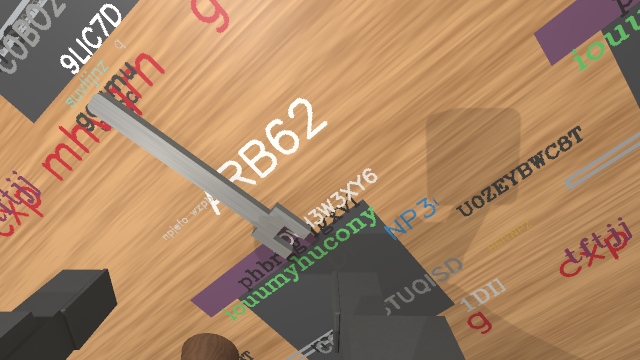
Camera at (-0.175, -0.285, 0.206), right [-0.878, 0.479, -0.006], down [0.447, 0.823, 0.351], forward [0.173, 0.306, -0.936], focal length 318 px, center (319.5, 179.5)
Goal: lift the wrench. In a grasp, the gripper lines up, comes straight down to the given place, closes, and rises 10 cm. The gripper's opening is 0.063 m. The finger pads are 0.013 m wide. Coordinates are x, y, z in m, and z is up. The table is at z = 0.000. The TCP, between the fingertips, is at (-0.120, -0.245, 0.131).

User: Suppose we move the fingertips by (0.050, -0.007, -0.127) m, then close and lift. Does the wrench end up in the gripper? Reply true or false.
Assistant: true

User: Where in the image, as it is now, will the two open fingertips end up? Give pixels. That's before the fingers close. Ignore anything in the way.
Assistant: (164, 184) and (257, 185)

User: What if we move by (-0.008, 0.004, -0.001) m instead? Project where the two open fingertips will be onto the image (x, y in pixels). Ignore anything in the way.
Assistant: (147, 284) and (365, 286)

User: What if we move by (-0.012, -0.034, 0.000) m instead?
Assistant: (57, 170) and (310, 173)

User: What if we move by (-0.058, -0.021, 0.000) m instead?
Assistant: (242, 126) and (509, 128)

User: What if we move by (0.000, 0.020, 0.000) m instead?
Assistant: (157, 333) and (362, 336)
